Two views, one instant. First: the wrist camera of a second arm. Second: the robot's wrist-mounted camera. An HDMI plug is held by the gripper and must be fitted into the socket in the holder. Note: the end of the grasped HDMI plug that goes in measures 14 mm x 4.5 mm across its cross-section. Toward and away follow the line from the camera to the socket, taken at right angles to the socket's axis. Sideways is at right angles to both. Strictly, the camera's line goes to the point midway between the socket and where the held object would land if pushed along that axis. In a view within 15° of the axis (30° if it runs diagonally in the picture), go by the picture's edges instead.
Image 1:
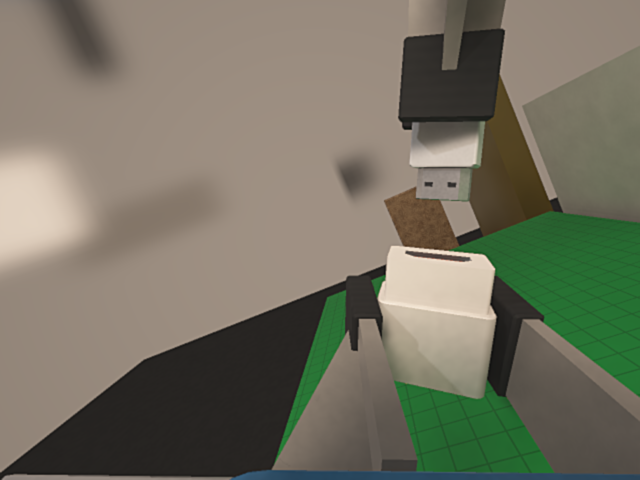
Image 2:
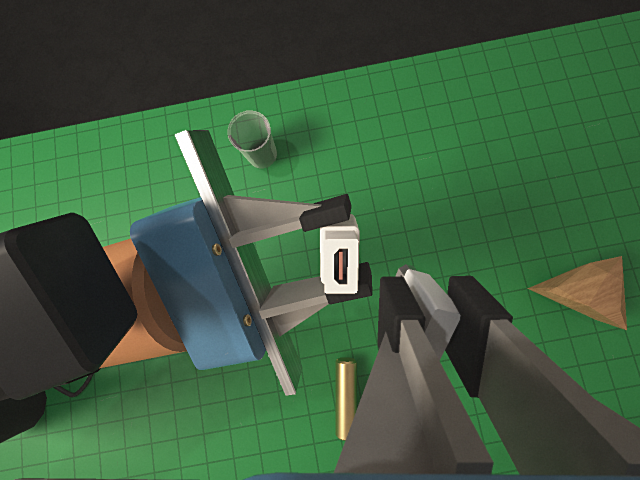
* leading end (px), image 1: (440, 200)
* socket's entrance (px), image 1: (437, 256)
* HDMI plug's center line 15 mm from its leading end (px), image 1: (445, 145)
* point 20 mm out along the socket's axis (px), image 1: (447, 169)
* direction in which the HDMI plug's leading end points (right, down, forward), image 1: [-0.04, 0.99, 0.13]
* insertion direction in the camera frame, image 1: [-0.03, 0.98, 0.20]
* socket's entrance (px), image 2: (340, 267)
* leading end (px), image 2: (399, 282)
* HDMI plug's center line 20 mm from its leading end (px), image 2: (420, 315)
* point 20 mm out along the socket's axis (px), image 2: (343, 294)
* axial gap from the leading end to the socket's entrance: 11.4 mm
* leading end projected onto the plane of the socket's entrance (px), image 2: (392, 268)
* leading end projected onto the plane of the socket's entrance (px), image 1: (436, 239)
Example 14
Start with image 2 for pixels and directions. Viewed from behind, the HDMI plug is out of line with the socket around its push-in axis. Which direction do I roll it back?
Counterclockwise
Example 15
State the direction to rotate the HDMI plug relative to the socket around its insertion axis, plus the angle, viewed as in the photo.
counterclockwise, 18°
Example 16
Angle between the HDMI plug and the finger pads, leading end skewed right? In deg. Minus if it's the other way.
-4
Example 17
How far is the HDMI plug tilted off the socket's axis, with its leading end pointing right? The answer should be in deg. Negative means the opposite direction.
-4
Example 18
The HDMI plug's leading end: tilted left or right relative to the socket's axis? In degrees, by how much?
4° left
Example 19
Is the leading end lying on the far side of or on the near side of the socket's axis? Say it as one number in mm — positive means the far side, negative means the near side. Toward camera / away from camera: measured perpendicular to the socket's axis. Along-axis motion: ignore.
+6.0
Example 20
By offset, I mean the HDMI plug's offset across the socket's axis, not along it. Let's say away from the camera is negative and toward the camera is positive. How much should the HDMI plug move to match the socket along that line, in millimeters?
+6.0 mm
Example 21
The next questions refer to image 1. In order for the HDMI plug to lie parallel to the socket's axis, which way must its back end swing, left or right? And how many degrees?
1° right
